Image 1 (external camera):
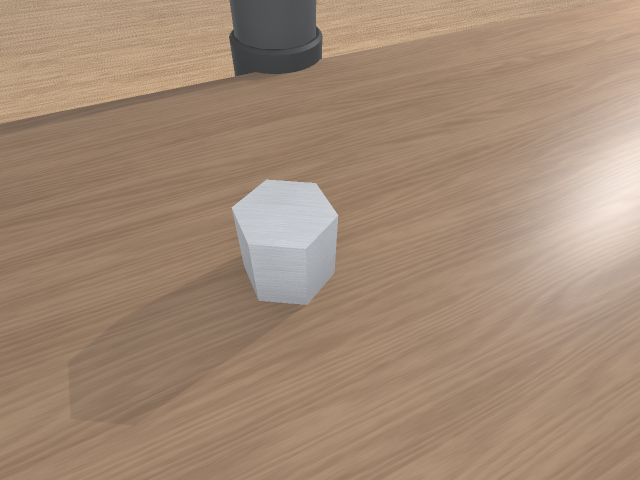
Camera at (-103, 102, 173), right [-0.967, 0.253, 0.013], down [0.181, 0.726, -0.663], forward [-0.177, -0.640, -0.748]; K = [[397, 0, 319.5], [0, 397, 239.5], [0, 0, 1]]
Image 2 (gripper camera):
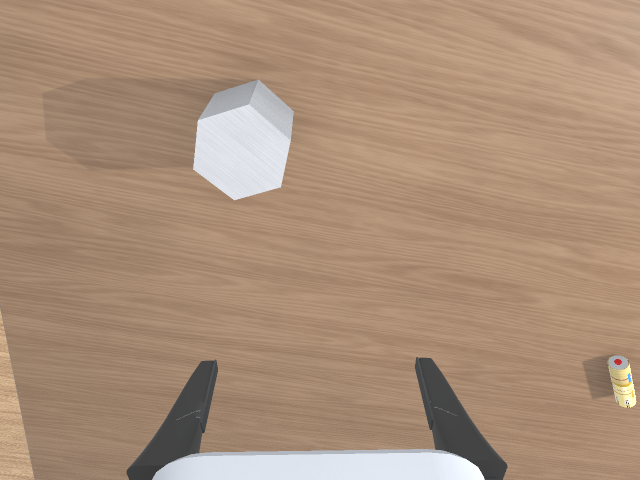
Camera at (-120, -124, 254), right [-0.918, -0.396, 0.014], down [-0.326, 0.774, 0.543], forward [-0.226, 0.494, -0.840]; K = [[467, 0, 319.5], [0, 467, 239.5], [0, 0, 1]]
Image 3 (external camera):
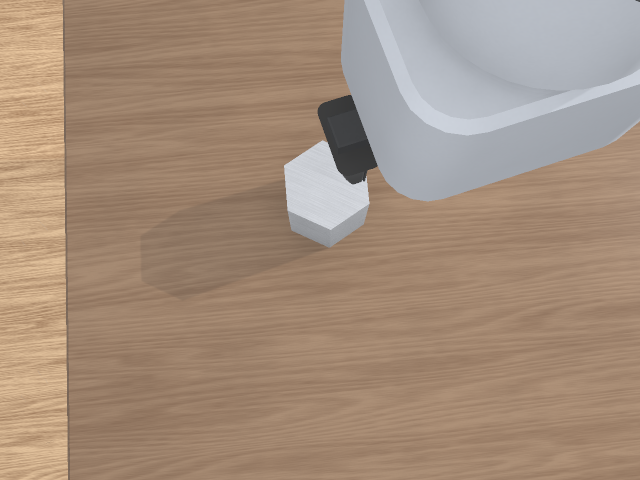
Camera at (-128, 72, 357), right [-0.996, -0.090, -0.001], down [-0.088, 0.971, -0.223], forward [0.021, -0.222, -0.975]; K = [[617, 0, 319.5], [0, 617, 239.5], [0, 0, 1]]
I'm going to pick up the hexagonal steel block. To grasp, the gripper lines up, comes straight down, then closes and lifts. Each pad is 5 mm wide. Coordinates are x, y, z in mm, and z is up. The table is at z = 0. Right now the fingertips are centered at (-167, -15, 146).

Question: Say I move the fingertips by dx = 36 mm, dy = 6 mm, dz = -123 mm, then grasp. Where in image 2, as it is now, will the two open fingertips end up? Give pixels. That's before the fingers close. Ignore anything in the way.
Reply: (189, 180) and (310, 179)

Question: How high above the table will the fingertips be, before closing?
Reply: 23 mm

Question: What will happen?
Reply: It slips out as the fingers close.

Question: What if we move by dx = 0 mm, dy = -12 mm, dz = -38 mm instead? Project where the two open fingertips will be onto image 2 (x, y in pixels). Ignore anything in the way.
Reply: (242, 269) and (412, 267)

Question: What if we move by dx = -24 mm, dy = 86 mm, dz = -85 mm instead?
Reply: (239, 358) and (351, 357)

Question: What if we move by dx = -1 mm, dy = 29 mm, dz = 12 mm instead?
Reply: (191, 446) and (383, 443)

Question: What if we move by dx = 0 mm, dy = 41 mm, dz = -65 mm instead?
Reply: (216, 316) and (349, 314)

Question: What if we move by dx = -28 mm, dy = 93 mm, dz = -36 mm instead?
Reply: (230, 441) and (359, 439)
